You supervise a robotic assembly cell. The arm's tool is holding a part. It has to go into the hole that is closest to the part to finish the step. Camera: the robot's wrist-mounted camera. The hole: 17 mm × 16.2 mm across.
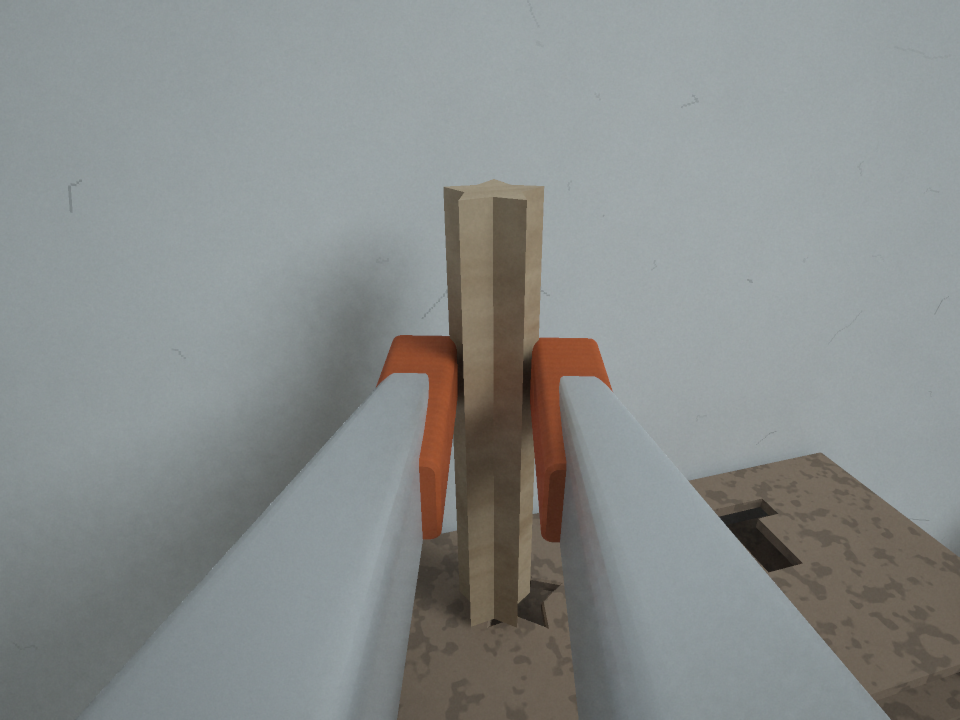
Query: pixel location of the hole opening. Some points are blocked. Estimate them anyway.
(517, 594)
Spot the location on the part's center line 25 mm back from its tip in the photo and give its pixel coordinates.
(494, 500)
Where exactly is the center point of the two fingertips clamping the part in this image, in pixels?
(494, 367)
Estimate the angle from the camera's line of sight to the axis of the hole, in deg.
41
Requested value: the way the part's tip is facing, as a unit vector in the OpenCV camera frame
[0.01, 0.88, 0.47]
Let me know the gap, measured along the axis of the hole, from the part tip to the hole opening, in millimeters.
0
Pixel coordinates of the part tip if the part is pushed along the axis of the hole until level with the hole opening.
(494, 601)
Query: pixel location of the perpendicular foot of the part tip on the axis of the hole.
(517, 593)
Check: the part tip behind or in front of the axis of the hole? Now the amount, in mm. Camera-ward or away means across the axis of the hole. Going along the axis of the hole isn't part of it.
2 mm in front
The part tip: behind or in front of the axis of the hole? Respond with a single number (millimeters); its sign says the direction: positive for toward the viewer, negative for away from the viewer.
2
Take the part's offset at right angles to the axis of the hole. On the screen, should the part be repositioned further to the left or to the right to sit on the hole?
It should be repositioned further to the right.
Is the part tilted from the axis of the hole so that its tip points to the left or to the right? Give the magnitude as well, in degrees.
0°
